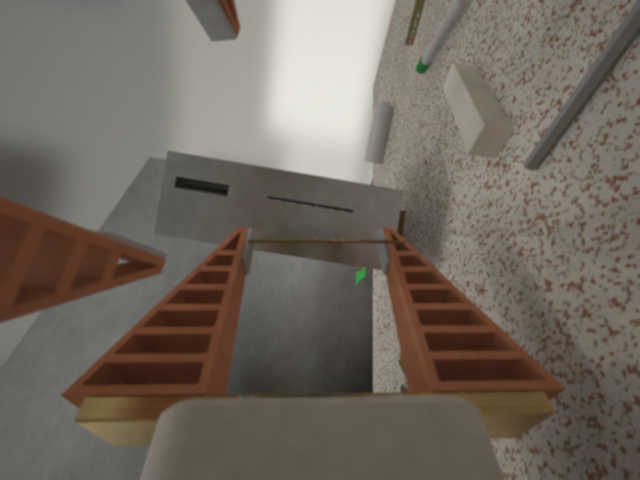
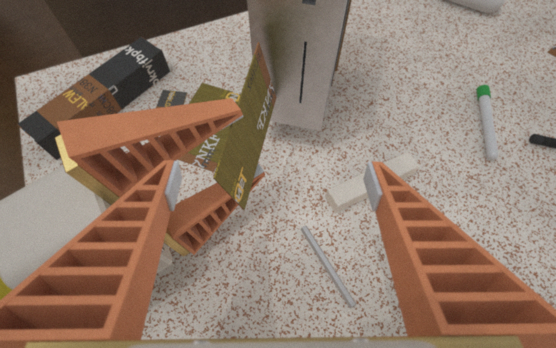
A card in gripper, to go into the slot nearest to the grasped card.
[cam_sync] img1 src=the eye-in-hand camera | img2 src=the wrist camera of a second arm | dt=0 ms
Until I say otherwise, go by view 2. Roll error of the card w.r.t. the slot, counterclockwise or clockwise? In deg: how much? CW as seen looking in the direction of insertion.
counterclockwise, 9 deg
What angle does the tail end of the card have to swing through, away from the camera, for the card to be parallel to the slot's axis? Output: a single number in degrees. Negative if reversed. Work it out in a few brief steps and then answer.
If it were straight, the card would be seen about 48° from end-on
It's seen about 54° from end-on
Its tail end leans 54 - 48 = 6° farther from the camera, so its tip points closer to the camera
=> -6
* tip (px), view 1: (303, 239)
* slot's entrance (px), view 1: (310, 204)
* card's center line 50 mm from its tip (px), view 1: (315, 240)
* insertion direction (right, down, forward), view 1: [-0.04, 0.01, 1.00]
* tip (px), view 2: (268, 72)
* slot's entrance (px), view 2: (302, 76)
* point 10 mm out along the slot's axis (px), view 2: (299, 87)
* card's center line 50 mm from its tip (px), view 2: (247, 140)
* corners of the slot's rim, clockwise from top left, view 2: (304, 42), (306, 43), (301, 102), (299, 102)
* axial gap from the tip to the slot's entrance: 3.3 mm
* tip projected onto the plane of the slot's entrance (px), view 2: (269, 69)
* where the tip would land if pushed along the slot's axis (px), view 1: (303, 239)
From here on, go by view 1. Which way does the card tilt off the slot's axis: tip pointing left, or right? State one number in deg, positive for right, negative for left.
-7
